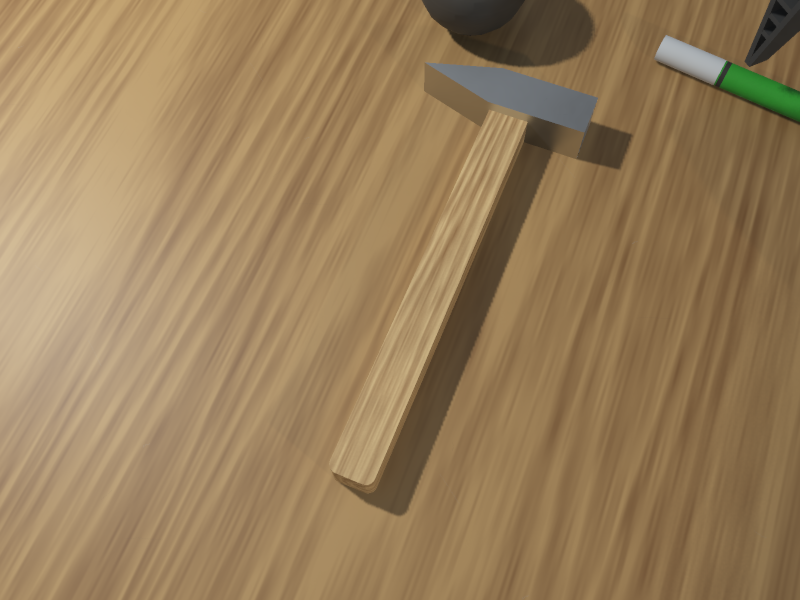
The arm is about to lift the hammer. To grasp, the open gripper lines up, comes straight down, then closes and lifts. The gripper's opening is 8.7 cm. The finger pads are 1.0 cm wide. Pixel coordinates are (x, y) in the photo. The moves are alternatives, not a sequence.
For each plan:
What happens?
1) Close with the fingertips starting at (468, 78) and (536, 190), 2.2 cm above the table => A finger hits the hammer on the way in.
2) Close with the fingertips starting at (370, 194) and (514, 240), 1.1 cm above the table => It swings in the fingers, since they grip too far from its center of mass.
